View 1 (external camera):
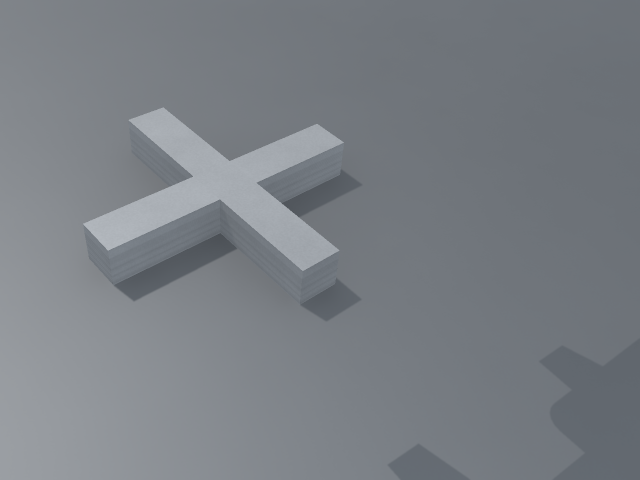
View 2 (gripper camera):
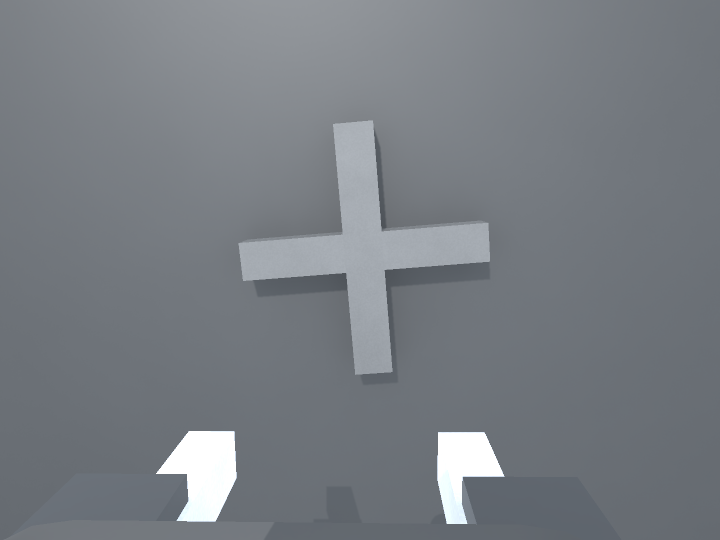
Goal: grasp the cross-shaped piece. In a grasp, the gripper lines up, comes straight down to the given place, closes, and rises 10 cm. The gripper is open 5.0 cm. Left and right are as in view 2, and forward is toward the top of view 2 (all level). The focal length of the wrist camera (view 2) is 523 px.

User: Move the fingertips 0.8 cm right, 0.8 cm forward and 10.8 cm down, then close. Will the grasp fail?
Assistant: No
